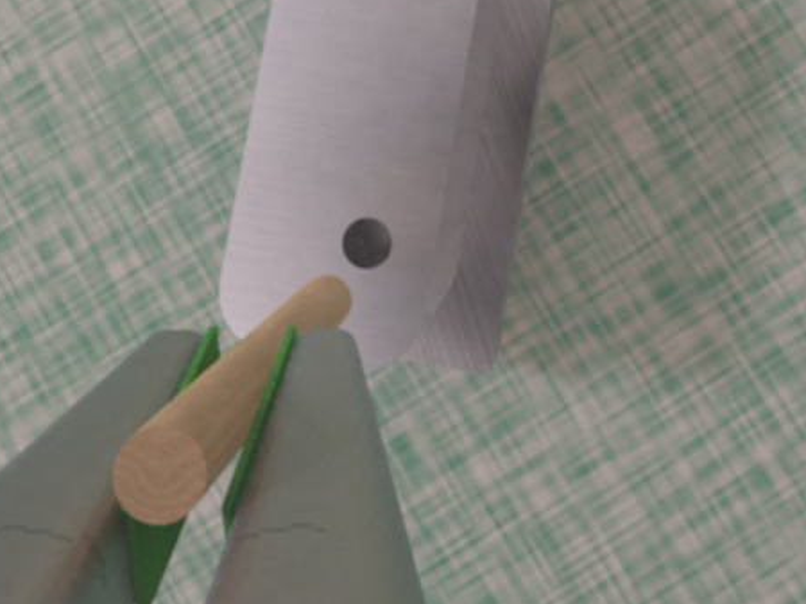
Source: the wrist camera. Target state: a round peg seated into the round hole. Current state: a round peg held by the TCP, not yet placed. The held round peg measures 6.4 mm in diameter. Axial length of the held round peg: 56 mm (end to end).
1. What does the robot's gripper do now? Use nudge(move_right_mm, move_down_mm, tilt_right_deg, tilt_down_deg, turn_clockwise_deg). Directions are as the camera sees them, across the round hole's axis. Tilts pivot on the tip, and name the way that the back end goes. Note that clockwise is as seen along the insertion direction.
nudge(0.0, -3.2, -3, 0, 0)
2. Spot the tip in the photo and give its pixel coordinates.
(325, 301)
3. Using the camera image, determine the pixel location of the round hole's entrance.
(366, 243)
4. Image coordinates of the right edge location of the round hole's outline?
(392, 243)
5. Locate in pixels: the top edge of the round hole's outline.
(367, 217)
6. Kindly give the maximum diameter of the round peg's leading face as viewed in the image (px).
55
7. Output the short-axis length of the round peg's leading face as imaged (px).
52
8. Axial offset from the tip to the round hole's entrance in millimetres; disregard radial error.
Hard to tell when looking along the axis: about 21 to 38 mm. A look from the side would help.
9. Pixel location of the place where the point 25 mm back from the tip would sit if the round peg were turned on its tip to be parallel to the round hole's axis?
(261, 356)
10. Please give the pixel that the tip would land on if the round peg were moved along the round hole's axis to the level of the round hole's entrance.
(366, 266)
